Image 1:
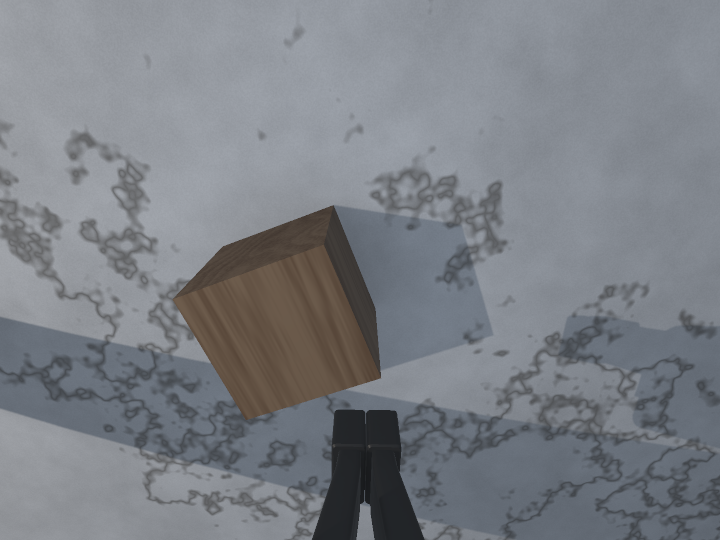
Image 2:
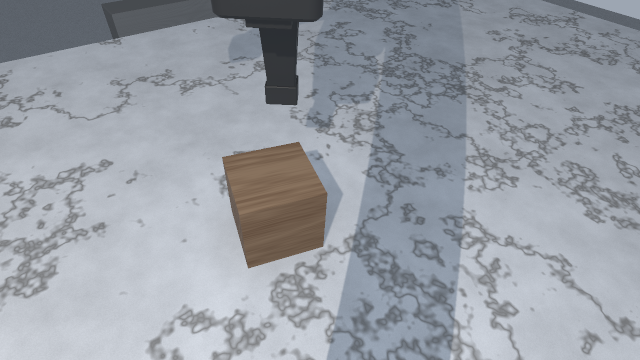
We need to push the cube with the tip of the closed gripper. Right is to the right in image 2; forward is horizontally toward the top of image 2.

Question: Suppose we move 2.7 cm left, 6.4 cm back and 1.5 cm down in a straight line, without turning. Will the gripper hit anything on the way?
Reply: No
